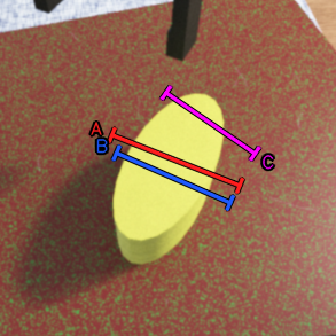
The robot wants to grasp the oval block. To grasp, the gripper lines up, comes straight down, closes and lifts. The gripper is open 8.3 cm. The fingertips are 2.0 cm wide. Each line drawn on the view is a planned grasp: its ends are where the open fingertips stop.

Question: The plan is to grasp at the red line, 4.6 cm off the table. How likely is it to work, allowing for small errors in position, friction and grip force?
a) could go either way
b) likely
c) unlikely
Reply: c
